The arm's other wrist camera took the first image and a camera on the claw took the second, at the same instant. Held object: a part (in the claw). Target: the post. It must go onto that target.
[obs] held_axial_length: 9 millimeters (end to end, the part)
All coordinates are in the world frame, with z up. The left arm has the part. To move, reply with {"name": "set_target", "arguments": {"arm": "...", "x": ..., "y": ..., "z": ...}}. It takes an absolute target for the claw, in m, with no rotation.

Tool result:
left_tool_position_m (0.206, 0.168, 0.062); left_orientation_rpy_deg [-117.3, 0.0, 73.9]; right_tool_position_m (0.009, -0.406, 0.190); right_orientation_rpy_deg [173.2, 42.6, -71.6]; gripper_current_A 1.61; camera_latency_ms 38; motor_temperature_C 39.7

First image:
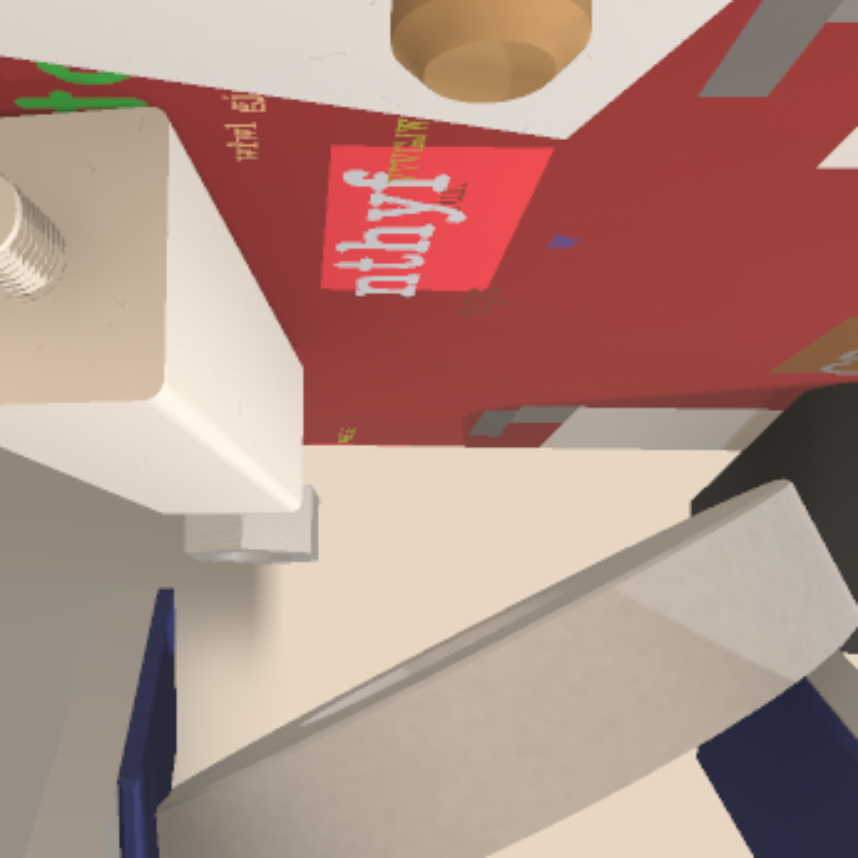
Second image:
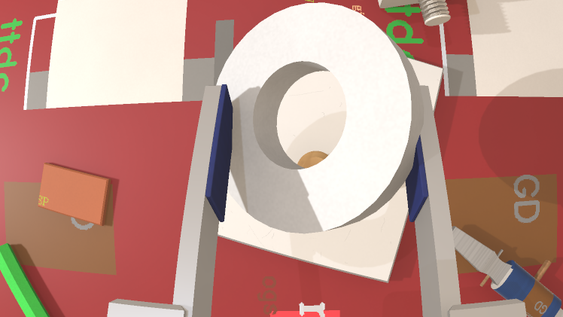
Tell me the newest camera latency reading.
38 ms
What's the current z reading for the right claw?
0.190 m
